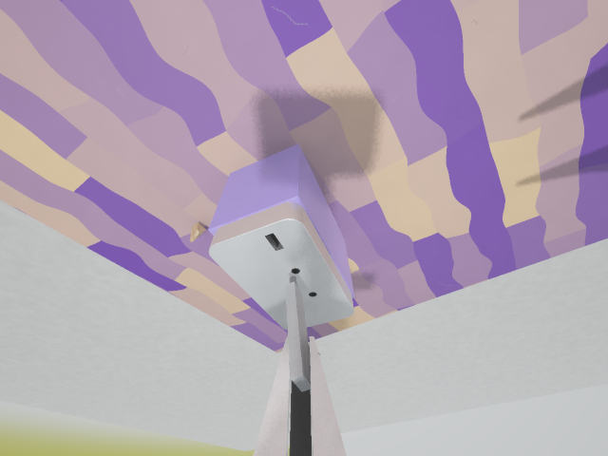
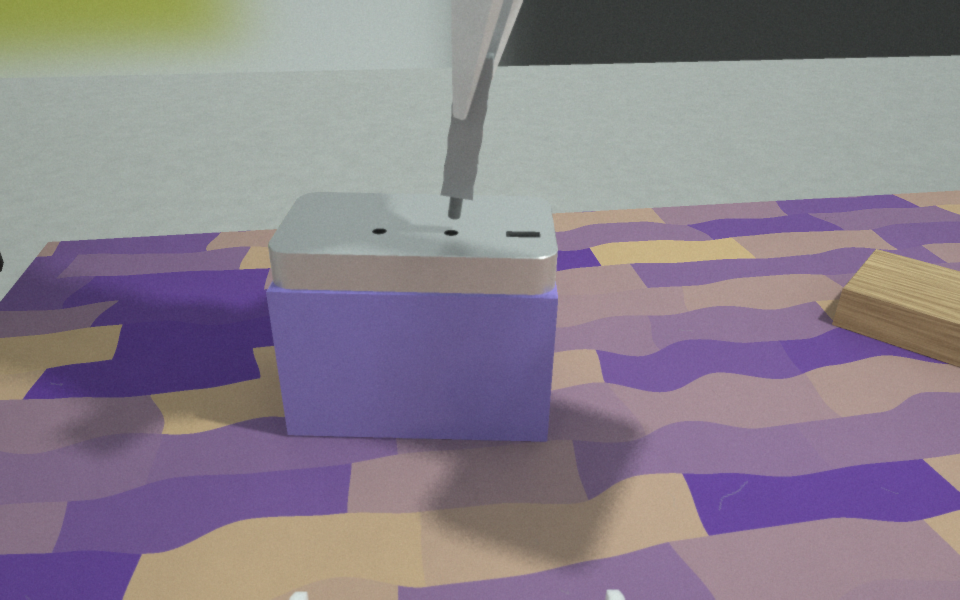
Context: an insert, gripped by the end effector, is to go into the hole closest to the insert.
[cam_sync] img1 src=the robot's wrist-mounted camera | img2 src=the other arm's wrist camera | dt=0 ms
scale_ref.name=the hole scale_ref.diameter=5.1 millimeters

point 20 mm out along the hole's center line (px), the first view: [295, 299]
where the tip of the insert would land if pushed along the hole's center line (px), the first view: [293, 270]
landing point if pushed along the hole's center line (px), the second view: [454, 231]
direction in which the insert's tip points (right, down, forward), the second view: [-0.14, 0.77, 0.62]
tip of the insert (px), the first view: [292, 278]
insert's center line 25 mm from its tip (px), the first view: [295, 312]
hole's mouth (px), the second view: [451, 232]

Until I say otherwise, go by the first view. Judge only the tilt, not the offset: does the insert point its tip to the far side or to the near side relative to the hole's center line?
far side

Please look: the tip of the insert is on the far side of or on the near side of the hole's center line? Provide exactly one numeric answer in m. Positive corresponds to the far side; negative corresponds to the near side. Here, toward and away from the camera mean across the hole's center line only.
0.000

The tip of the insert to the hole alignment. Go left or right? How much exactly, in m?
0.002 m right

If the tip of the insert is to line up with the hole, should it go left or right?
right
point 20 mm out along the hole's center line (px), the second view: [450, 181]

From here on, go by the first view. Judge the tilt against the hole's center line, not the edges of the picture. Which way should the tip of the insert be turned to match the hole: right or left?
Right
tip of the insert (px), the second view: [454, 216]
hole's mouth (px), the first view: [295, 271]

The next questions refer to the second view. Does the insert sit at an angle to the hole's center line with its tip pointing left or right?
left

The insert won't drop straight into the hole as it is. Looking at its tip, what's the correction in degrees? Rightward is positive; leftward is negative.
+7°
